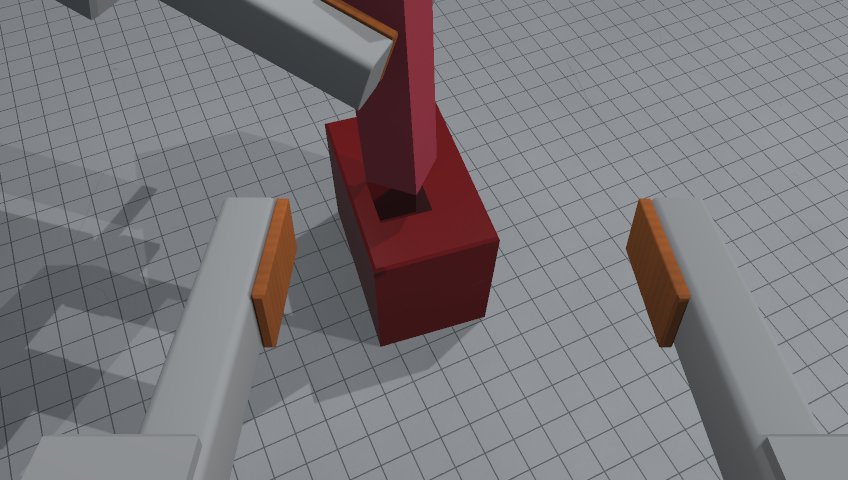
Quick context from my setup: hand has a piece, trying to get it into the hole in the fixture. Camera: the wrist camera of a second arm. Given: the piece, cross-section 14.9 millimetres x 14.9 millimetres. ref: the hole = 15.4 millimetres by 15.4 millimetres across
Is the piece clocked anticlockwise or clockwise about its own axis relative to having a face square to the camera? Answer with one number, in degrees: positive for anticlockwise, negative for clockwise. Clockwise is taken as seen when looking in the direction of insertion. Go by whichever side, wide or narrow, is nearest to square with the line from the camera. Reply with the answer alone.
-27
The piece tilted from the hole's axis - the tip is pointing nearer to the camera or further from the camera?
Nearer
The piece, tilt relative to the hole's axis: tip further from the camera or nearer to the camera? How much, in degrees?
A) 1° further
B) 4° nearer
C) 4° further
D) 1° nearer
B
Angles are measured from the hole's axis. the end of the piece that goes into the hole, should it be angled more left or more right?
left
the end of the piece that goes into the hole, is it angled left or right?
right
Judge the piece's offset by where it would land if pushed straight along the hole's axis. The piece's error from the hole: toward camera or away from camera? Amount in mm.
Away from camera, 1.3 mm.
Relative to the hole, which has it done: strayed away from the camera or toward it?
away
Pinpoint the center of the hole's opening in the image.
[398, 196]
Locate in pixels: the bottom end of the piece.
[402, 171]
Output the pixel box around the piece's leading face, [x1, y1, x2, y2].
[370, 149, 432, 194]
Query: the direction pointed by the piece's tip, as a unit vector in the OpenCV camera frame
[0.03, 0.60, 0.80]
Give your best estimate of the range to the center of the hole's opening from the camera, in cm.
19.5 cm
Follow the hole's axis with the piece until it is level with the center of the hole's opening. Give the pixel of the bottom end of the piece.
[402, 192]
